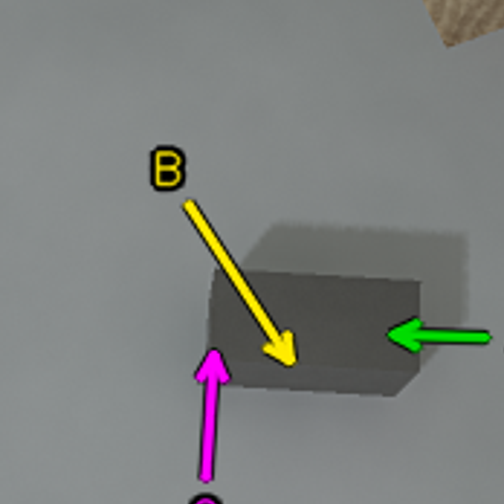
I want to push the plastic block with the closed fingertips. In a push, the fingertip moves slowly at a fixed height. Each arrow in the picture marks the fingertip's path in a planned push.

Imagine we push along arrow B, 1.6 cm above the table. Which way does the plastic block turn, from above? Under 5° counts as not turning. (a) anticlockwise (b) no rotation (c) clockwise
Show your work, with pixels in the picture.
The push goes from (189, 204) to (290, 360).
In the picture, it goes mostly down.
The center of mass is at (307, 334).
The push's line passes left of the center of mass.
Pushing down, left of the center of mass, turns it counterclockwise.
Answer: a
